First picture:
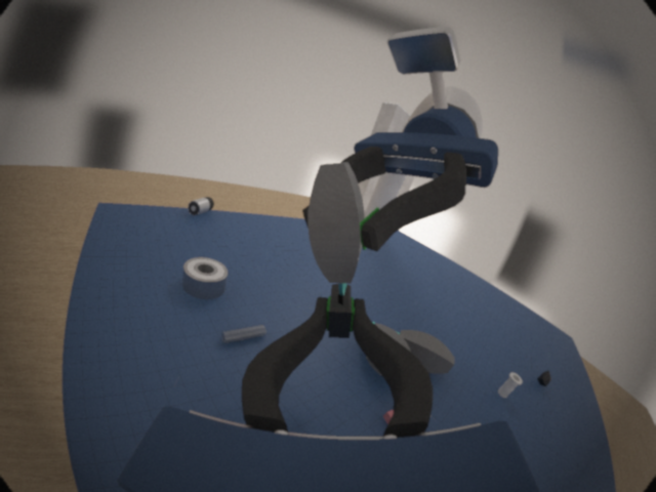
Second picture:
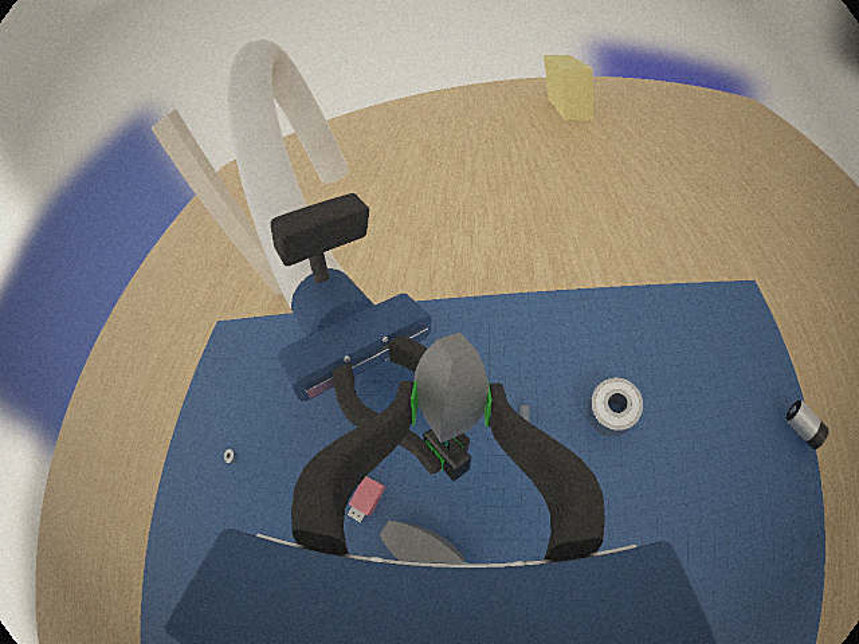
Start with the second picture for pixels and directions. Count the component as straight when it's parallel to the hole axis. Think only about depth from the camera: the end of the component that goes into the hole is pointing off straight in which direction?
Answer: Toward the camera
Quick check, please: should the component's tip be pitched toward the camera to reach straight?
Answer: No
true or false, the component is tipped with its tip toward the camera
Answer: true
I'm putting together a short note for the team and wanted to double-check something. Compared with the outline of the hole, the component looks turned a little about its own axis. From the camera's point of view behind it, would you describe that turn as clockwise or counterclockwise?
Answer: Clockwise
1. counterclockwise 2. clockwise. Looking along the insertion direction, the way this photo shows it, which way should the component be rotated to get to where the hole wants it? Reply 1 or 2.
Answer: 1
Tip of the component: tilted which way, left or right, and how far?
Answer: 4° to the left
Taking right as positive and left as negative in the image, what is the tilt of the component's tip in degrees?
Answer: -4°
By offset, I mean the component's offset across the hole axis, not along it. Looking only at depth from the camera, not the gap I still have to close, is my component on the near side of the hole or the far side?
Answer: It's on the near side.
